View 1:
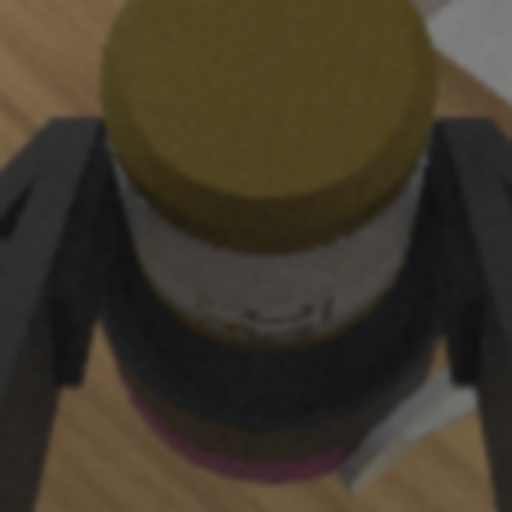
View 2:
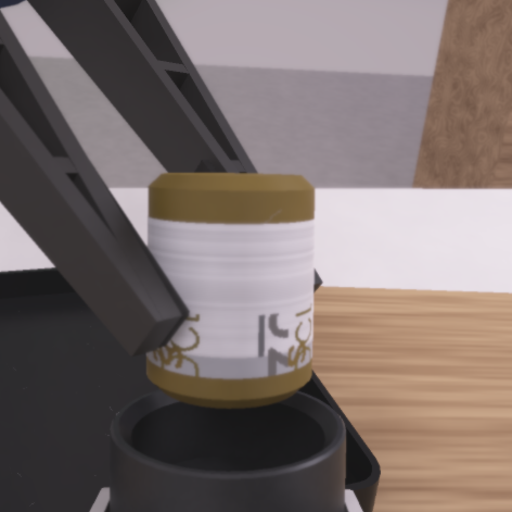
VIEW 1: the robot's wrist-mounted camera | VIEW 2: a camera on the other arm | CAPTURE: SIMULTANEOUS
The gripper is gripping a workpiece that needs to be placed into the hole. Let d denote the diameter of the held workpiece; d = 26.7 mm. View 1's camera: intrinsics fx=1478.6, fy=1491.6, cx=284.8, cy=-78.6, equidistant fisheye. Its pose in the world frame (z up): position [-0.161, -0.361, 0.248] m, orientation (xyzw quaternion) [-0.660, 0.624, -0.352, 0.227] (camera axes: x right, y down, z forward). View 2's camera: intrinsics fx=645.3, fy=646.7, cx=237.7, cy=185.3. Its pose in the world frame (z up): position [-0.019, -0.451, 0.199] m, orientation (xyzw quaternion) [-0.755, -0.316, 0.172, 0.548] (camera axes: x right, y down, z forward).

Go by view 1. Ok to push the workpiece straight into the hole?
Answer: Yes. It's lined up and straight, so guide it straight in.
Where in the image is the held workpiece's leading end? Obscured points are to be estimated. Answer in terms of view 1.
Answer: [271, 225]
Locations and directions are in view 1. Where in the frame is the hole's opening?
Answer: [272, 248]
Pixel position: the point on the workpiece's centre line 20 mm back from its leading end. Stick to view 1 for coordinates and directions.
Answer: [269, 137]
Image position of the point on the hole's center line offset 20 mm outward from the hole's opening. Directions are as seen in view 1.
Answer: [270, 167]
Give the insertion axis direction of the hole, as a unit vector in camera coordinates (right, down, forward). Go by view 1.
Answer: [0.00, 0.55, 0.83]
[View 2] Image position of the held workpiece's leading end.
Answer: [229, 381]
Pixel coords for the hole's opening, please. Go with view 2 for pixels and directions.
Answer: [228, 419]
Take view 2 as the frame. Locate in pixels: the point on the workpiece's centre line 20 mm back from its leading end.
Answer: [230, 259]
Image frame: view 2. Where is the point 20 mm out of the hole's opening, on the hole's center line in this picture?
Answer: [230, 297]
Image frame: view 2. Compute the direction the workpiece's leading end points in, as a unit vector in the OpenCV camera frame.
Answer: [-0.01, 1.00, 0.04]
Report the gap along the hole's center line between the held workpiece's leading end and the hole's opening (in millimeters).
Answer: 6.2
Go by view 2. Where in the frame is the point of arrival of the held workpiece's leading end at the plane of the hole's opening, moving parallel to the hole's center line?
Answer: [228, 419]
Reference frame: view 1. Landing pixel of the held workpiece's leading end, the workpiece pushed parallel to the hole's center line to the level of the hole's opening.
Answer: [272, 248]
